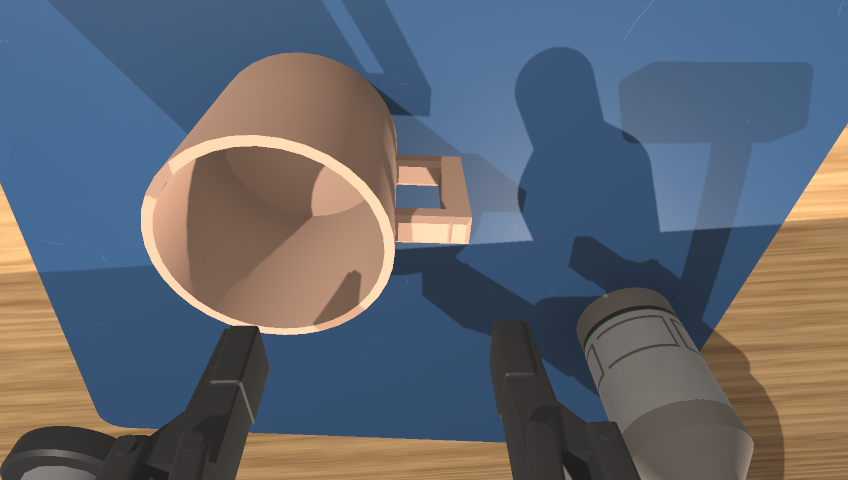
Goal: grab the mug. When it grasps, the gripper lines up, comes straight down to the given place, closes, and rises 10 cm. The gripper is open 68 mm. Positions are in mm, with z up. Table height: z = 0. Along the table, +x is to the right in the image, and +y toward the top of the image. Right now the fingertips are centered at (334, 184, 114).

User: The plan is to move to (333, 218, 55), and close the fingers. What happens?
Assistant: It's held firmly, and lifts cleanly.

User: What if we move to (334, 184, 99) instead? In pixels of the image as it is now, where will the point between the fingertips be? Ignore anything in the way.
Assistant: (380, 310)

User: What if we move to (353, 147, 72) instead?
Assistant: (435, 328)
